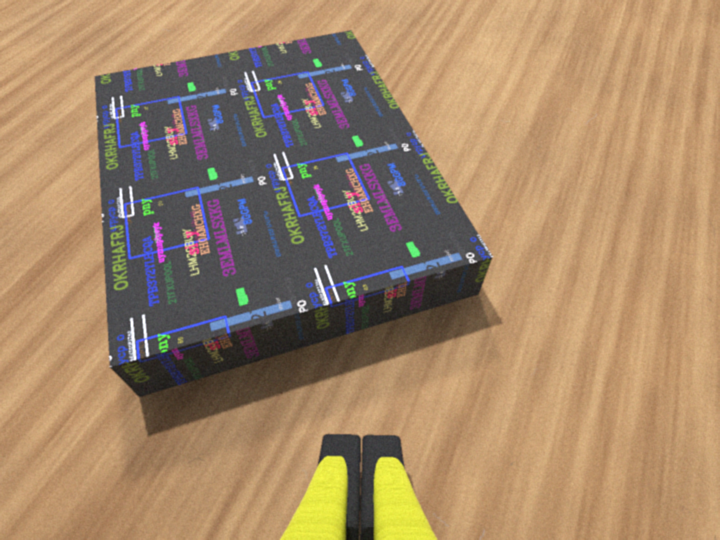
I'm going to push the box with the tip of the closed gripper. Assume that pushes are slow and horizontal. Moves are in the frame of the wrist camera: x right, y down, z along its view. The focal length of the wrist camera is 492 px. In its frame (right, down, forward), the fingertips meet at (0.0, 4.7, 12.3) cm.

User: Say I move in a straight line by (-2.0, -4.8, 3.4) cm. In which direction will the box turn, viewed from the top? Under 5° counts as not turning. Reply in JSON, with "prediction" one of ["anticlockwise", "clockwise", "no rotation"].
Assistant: {"prediction": "no rotation"}
